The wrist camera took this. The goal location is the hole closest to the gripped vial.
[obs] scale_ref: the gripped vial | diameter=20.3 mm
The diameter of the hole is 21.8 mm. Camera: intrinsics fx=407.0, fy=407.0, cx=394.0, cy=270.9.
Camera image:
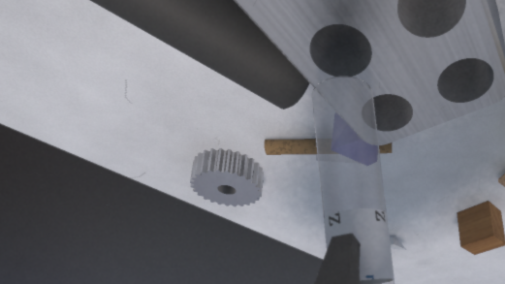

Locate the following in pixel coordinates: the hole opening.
(341, 52)
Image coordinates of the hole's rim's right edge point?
(371, 55)
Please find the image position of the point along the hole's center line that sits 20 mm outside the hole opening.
(340, 96)
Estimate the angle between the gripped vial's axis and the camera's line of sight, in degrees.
59.5°
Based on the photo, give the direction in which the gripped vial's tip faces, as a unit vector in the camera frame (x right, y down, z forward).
[-0.11, -0.99, 0.11]
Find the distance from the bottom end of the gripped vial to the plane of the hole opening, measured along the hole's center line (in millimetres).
18.9 mm
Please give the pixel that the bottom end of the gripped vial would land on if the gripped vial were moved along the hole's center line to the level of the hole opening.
(342, 50)
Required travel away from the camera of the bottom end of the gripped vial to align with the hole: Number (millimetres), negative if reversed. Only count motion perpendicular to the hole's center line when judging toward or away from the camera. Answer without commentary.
0.9
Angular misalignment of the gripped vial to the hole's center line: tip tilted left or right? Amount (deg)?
Left, 6.0°
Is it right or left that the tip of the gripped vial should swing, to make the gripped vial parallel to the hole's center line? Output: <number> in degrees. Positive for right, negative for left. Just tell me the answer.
6.0
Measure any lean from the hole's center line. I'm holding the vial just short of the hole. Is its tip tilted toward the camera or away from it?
Toward the camera.
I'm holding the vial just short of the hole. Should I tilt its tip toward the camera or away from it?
Away from the camera.
